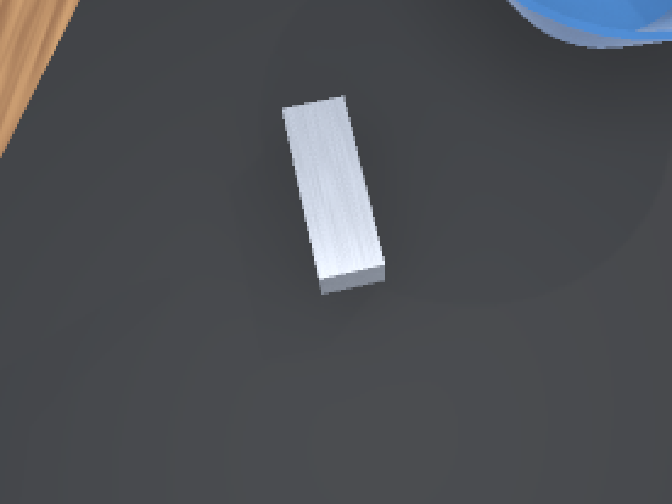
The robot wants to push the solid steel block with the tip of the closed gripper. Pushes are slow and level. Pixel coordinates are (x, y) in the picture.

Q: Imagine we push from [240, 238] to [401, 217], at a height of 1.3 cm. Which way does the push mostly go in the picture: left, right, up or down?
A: right

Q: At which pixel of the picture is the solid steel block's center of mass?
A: [332, 194]

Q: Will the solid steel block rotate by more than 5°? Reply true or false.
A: true
